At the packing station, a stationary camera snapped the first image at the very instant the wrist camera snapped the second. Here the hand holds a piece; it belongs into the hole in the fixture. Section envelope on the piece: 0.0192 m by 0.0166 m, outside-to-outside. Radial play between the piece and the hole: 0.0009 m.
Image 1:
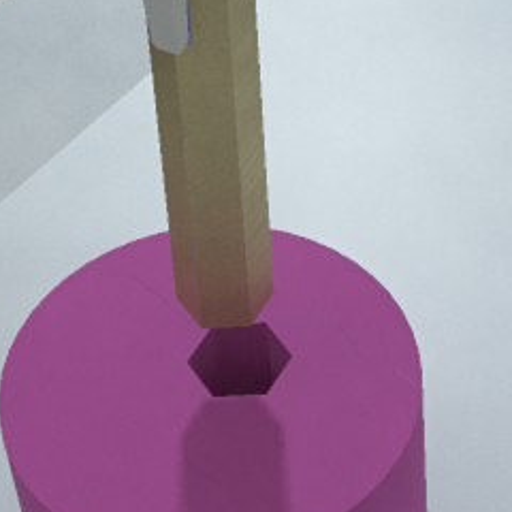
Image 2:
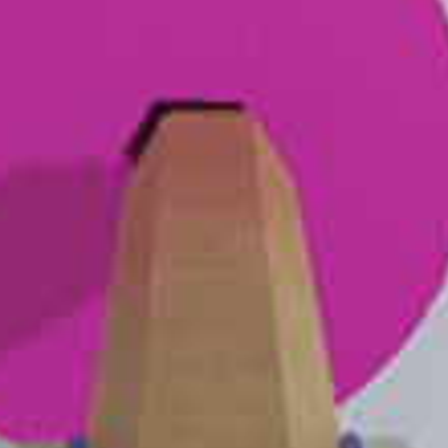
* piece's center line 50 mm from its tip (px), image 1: (209, 111)
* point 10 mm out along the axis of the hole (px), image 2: (193, 194)
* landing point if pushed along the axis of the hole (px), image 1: (231, 346)
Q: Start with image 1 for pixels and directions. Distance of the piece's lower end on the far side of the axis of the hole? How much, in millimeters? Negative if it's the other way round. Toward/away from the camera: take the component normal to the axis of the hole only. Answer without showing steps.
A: 3.4
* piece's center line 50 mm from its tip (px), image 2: (211, 332)
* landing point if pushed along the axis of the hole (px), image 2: (213, 150)
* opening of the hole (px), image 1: (239, 359)
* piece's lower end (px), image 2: (209, 183)
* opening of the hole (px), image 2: (196, 173)
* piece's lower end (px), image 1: (225, 295)
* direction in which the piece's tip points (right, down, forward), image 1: [0.00, 0.66, 0.76]
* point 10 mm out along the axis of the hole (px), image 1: (235, 327)
